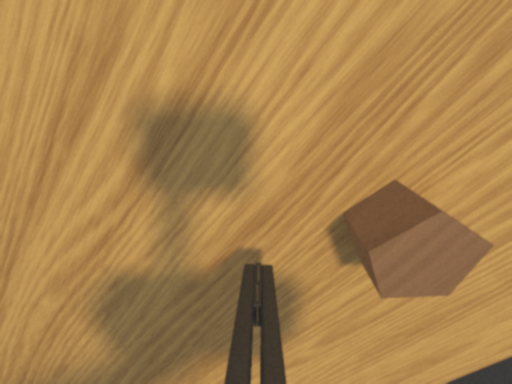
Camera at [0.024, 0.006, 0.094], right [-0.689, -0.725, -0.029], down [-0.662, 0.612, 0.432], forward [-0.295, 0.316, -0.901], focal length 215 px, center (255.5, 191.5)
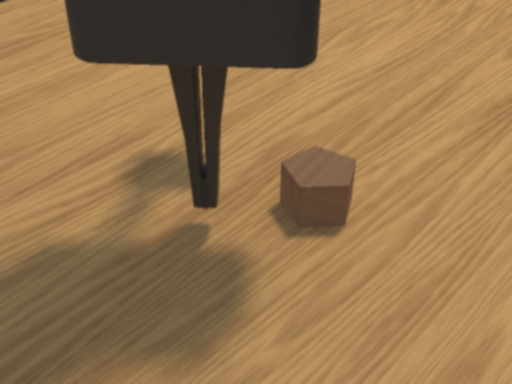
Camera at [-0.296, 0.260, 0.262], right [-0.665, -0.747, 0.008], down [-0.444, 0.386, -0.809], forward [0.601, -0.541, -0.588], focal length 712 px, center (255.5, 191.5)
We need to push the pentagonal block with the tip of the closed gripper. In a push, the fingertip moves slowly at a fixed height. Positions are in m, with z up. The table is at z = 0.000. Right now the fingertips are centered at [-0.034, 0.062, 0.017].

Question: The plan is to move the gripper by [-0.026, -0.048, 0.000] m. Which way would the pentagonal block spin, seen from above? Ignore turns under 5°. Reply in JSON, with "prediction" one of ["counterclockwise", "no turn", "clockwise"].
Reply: {"prediction": "no turn"}

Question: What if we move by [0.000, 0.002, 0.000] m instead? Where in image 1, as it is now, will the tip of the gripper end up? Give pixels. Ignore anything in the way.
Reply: [255, 274]

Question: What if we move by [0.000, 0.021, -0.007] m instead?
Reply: [230, 281]

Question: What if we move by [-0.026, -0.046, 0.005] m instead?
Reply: [376, 264]
